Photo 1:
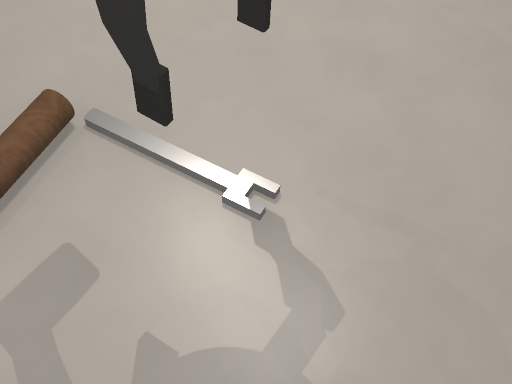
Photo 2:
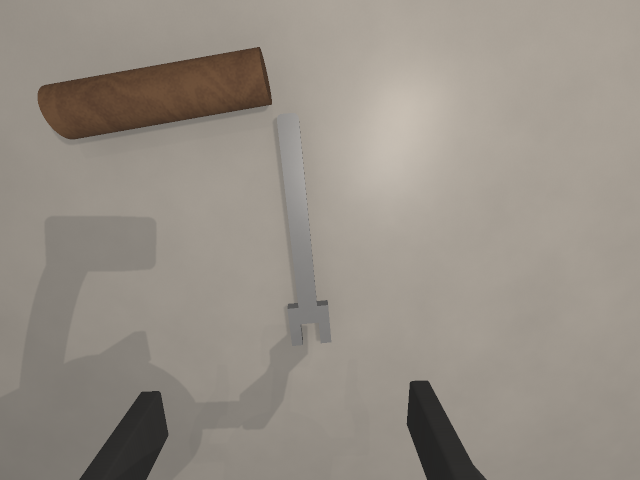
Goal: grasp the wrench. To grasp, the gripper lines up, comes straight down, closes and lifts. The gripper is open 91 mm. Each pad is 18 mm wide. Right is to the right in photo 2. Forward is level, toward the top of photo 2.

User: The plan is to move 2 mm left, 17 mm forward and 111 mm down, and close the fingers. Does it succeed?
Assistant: Yes.

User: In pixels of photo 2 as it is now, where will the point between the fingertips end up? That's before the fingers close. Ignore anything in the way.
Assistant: (294, 265)

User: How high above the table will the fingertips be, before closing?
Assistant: 4 mm

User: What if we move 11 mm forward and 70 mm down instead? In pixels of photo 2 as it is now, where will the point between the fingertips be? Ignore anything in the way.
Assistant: (295, 297)

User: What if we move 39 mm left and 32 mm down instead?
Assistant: (210, 356)

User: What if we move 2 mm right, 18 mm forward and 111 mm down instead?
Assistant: (299, 263)

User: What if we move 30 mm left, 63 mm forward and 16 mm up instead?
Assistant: (165, 266)

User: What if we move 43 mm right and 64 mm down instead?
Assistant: (369, 318)

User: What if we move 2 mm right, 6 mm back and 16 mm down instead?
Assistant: (296, 390)

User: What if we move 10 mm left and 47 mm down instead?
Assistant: (275, 337)

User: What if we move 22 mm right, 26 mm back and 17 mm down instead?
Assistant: (339, 422)
